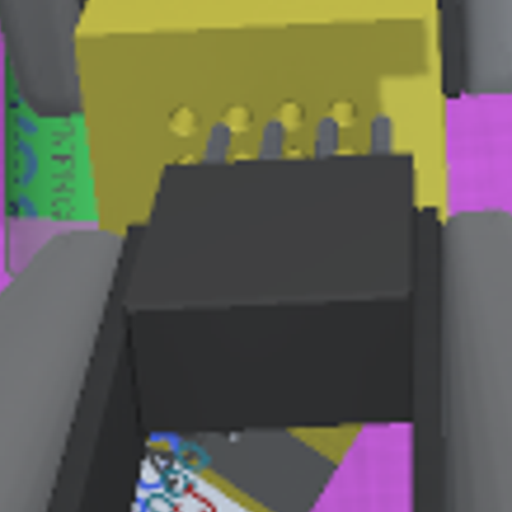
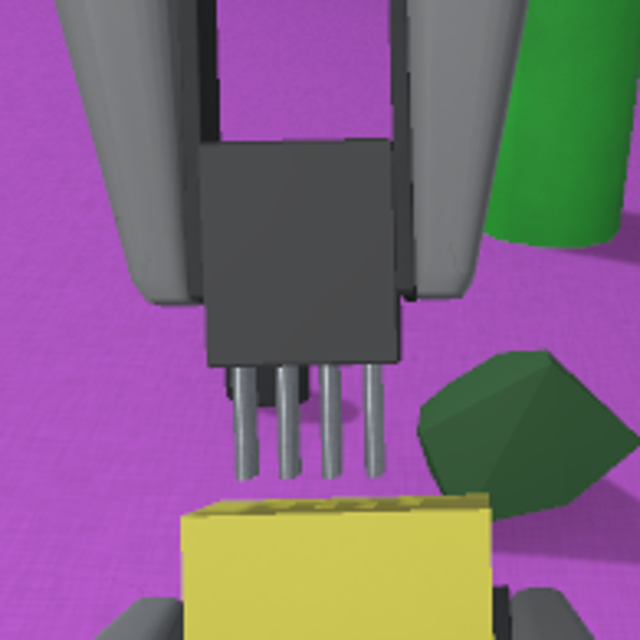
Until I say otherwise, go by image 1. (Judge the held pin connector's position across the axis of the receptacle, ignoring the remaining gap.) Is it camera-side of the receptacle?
Yes.

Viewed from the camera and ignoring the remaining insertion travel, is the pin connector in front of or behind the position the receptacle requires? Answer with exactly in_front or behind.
in_front

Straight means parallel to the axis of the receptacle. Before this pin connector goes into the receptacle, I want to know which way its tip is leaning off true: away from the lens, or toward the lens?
Away from the lens

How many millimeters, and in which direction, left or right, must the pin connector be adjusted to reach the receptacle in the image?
3 mm, left

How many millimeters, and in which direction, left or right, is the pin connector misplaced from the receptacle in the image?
3 mm, right
